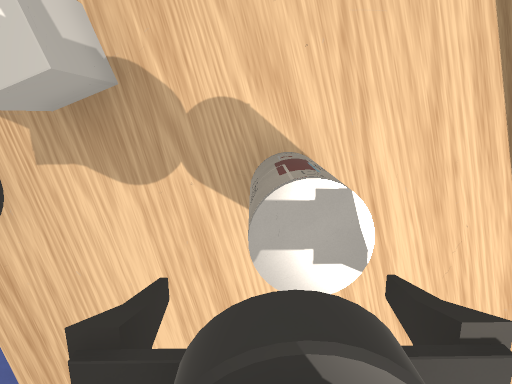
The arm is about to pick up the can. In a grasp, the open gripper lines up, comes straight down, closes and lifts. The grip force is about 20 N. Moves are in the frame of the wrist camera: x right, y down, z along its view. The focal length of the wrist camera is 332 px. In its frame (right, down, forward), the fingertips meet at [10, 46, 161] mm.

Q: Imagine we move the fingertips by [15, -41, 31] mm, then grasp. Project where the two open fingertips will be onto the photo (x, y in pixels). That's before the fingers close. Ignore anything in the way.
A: [209, 201] and [390, 199]

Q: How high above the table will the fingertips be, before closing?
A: 98 mm

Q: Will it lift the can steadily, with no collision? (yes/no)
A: yes
